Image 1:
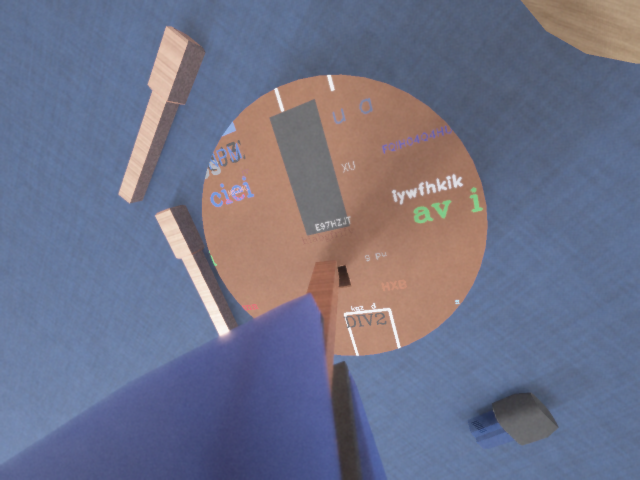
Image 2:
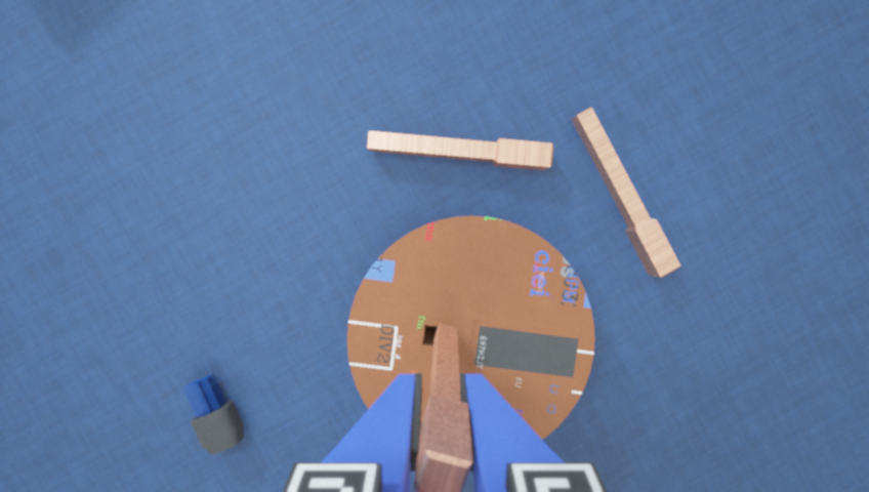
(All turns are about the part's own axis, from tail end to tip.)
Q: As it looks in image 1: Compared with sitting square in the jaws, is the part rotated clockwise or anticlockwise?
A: Clockwise
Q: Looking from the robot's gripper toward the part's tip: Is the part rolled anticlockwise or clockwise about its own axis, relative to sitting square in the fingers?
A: Clockwise
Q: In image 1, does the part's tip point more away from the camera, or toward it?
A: Away
